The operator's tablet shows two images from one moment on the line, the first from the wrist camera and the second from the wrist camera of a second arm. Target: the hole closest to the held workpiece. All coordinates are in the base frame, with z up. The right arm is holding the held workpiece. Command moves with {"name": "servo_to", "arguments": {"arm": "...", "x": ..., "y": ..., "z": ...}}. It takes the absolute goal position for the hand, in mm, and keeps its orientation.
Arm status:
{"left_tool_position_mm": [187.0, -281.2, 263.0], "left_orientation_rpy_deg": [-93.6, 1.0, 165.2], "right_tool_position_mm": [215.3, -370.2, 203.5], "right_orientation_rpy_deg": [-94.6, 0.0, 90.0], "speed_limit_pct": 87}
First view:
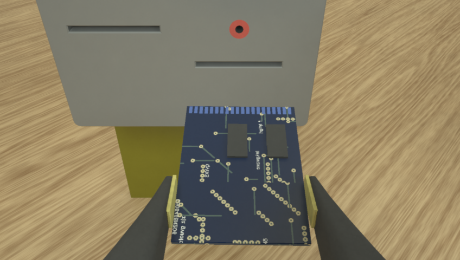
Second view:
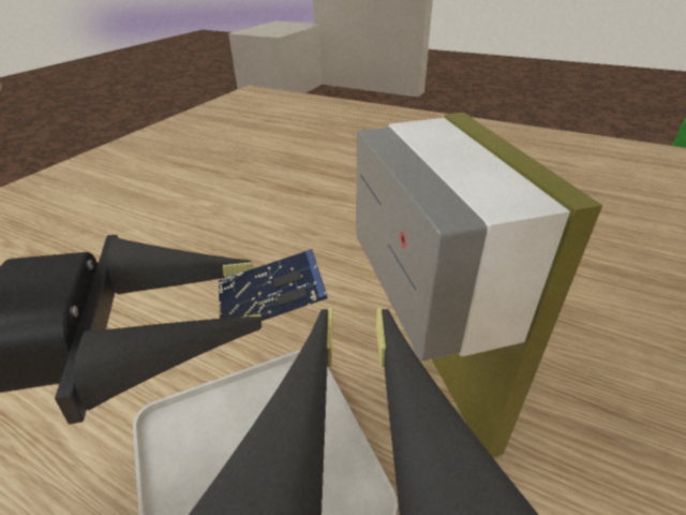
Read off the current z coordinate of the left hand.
263.0 mm
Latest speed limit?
87%
